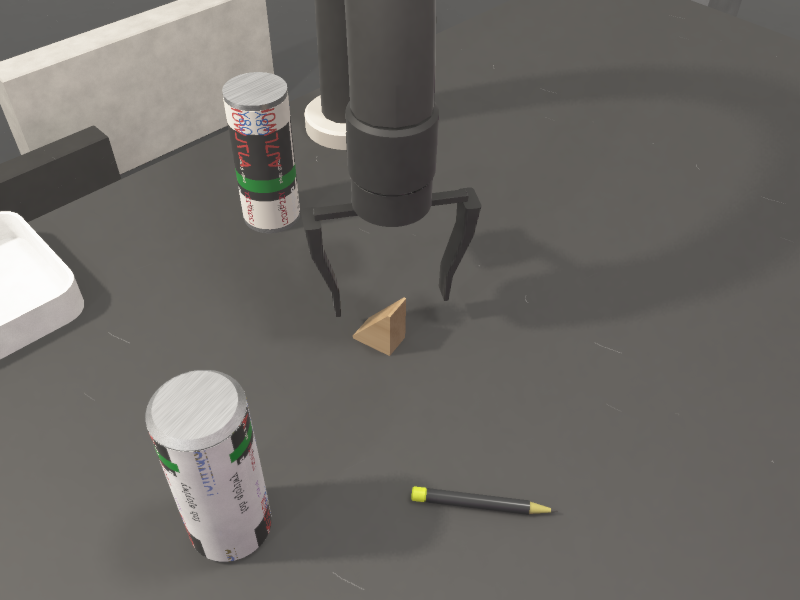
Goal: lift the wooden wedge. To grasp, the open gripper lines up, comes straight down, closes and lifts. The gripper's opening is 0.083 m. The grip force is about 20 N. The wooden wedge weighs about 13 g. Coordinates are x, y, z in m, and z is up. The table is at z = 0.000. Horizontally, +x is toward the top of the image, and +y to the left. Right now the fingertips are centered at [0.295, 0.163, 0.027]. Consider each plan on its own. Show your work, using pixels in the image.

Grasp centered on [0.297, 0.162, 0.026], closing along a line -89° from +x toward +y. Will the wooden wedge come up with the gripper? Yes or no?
Open fingertips: [339, 300] and [443, 299]
Their height above the table: 0.026 m
Way in: clear.
The fingers overlap it by 0.003 m from their tips.
They meet a corner or a slope.
That's too steep for friction to hold.
Answer: No

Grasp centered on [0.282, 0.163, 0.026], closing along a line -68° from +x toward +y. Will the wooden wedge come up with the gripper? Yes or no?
Open fingertips: [340, 328] and [438, 300]
Their height above the table: 0.026 m
Way in: clear.
The fingers overlap it by 0.019 m from their tips.
Width at the pads: 0.029 m
Once gripped, the pads press on it about 15° from head-on.
Weight: about 13 g
Center of mass: [384, 327], 0.007 m horizontally from the middle of where it's gripped
The pads can hold that.
Answer: Yes
